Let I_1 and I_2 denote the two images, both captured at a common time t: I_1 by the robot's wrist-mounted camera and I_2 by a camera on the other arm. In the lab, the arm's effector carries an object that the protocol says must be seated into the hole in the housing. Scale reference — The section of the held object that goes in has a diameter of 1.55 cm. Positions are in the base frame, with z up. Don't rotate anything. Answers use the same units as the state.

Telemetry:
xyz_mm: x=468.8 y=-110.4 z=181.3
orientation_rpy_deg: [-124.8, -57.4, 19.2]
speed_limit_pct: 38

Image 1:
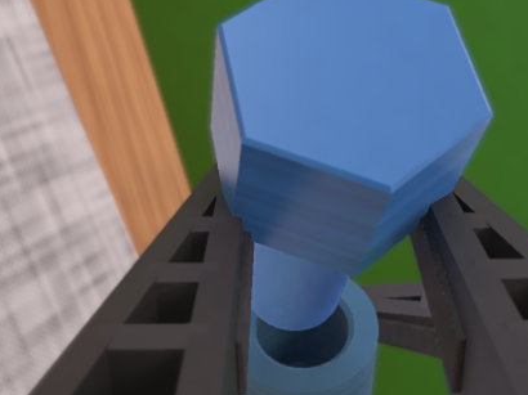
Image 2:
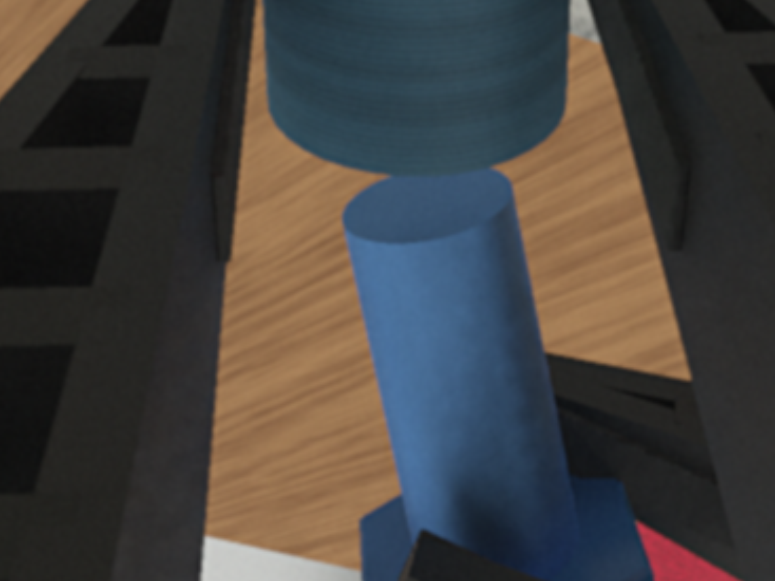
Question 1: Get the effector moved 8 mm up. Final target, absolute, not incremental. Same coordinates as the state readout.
x=468.8 y=-110.4 z=189.3
